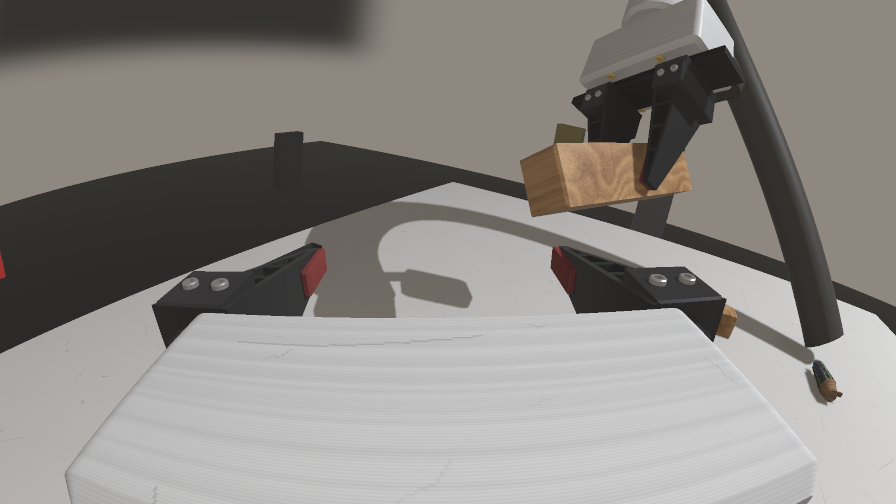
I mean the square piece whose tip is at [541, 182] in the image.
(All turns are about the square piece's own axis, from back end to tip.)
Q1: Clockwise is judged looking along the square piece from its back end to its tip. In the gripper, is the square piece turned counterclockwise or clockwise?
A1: clockwise

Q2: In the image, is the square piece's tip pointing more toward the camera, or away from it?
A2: toward
